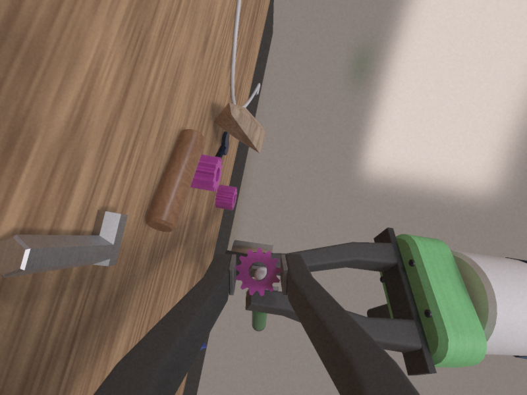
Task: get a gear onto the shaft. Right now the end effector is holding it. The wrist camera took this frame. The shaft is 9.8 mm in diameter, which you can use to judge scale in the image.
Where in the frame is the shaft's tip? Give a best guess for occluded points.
(262, 274)
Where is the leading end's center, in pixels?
(258, 271)
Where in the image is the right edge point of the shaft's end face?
(268, 274)
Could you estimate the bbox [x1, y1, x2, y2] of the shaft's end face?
[256, 268, 268, 280]
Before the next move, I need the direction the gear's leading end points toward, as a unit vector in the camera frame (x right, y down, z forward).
[-0.02, 0.23, 0.97]
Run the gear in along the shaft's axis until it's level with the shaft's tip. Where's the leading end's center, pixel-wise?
(258, 275)
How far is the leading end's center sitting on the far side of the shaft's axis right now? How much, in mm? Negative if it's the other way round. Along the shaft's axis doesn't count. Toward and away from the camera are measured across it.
-0.8
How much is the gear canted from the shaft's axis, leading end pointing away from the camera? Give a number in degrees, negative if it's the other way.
22
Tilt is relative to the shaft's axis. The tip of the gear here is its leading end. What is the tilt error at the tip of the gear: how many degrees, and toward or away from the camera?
22° away from the camera
